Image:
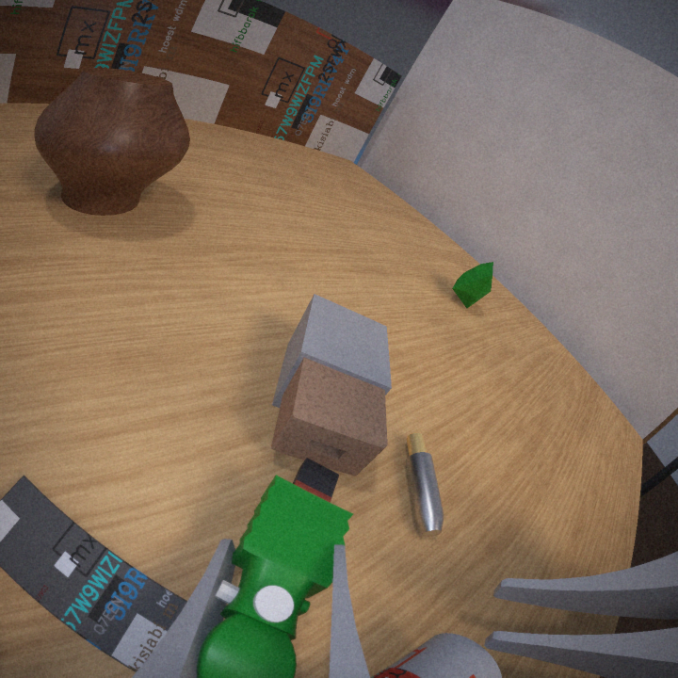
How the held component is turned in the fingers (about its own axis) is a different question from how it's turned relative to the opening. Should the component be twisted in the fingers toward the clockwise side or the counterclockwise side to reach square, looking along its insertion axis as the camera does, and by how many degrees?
the counterclockwise side, 28 degrees
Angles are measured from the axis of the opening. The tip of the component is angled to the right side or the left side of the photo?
It is angled to the right side.
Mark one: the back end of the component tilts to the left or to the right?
left
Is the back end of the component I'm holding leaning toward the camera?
Yes.
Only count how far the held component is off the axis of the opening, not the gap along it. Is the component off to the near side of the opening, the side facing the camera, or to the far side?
far
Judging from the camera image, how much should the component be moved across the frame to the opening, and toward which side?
1.2 mm toward the right
